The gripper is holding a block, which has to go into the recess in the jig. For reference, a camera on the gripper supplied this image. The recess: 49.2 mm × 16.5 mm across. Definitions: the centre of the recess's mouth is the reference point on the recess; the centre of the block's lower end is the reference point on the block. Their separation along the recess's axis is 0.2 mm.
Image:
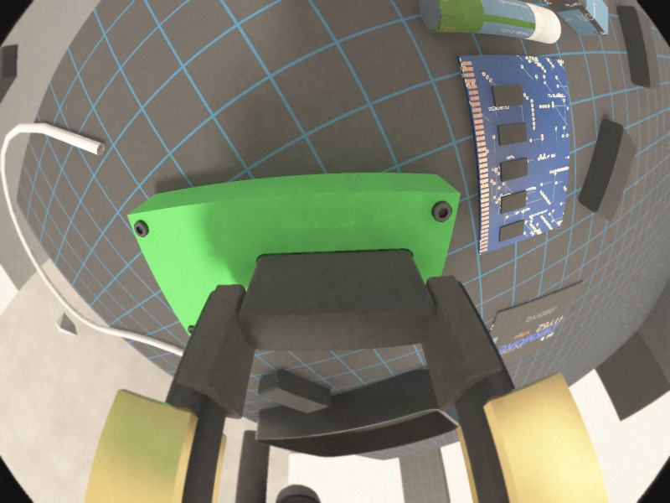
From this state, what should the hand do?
It's lined up and straight, so slide it straight in.
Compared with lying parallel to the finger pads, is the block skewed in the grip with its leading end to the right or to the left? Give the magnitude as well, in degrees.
0°
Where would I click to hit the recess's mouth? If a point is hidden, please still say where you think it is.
[335, 272]
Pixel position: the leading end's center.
[335, 273]
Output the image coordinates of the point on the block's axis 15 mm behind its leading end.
[336, 308]
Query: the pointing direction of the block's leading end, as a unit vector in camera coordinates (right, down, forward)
[-0.02, -0.56, 0.83]
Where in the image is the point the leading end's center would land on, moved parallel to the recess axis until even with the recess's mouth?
[335, 272]
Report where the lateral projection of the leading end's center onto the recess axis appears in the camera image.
[335, 273]
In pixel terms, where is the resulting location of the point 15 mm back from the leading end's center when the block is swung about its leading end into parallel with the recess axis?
[336, 308]
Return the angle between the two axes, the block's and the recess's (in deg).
0°
